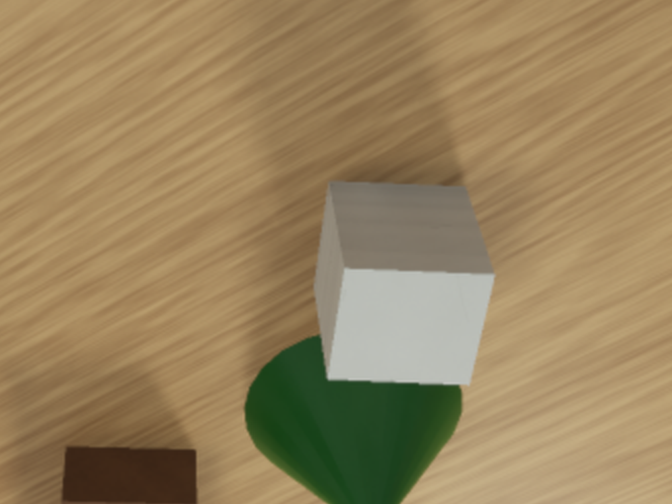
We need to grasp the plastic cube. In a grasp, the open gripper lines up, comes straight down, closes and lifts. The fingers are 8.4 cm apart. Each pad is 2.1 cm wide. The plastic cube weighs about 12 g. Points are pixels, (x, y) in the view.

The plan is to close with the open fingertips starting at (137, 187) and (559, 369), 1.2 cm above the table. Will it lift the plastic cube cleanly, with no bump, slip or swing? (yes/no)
yes
